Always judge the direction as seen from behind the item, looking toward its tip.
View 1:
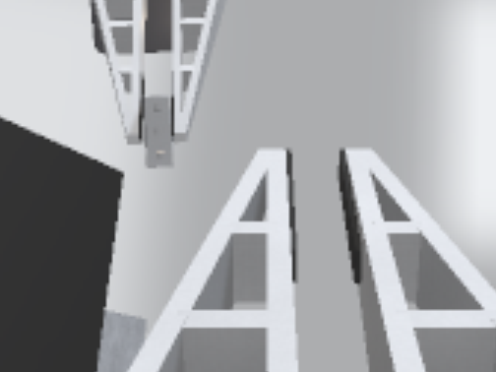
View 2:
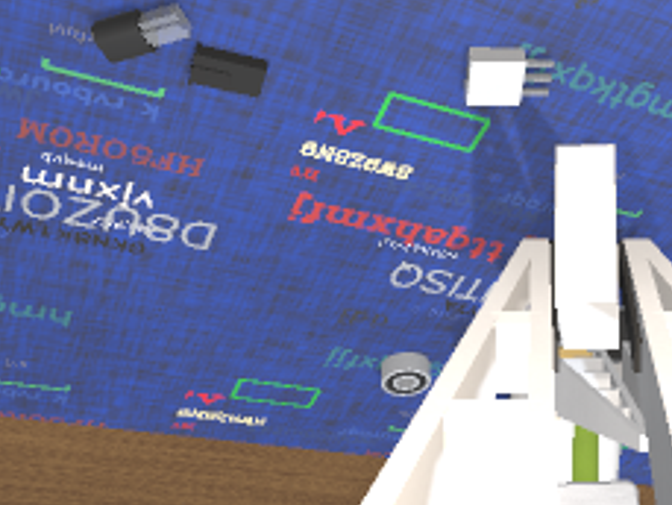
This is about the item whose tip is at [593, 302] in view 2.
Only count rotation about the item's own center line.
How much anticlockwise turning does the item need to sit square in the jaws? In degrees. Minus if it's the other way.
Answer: 1
